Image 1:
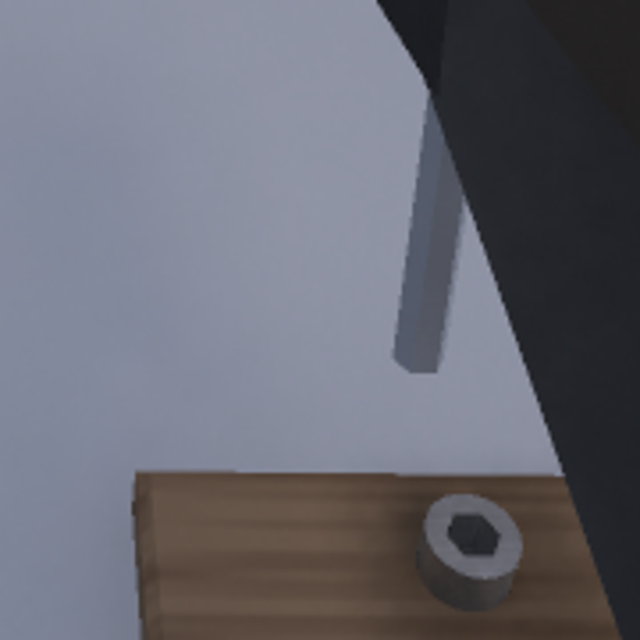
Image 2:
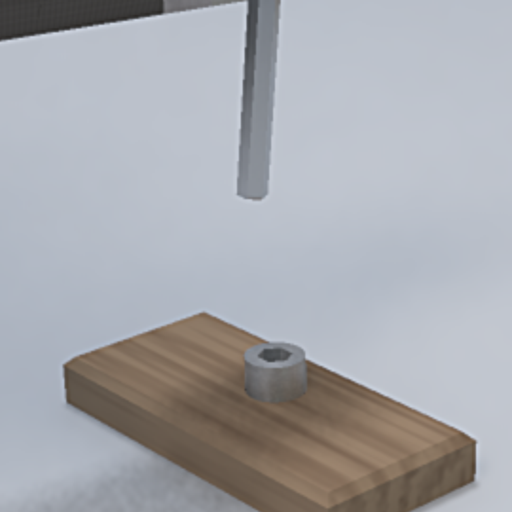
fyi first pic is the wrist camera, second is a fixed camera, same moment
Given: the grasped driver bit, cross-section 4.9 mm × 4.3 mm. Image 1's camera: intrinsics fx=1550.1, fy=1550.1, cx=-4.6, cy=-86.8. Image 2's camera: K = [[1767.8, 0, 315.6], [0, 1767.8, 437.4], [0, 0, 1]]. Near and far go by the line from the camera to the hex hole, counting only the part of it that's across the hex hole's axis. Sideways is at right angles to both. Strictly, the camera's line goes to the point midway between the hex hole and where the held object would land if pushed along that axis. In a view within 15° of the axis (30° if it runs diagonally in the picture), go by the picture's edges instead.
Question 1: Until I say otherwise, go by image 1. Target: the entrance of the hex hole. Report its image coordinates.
[473, 535]

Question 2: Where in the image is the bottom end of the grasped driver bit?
[417, 360]

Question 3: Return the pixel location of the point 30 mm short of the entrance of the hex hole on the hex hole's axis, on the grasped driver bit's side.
[532, 341]

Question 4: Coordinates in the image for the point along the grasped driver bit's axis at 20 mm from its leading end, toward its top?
[442, 191]

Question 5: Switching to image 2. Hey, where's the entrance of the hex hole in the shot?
[274, 354]

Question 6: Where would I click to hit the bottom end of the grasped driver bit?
[252, 196]

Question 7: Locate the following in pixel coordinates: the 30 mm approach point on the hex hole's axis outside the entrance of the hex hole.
[269, 171]

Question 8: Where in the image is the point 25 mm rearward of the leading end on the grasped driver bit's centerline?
[262, 33]

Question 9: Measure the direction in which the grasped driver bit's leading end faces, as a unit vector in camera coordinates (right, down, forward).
[-0.07, 0.93, 0.37]

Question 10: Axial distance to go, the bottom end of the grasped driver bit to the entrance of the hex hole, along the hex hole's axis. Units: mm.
23.0 mm

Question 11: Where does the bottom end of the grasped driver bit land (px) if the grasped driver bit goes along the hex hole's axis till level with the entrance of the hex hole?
[256, 332]

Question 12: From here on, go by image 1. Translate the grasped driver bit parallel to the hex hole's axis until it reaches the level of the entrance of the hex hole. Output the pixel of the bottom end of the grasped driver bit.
[382, 504]

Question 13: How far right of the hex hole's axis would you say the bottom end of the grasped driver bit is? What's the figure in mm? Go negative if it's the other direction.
-9.2

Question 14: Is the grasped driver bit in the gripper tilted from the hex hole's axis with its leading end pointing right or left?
right

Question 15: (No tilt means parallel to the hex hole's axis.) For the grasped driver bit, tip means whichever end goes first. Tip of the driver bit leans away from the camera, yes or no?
No

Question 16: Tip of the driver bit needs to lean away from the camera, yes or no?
Yes
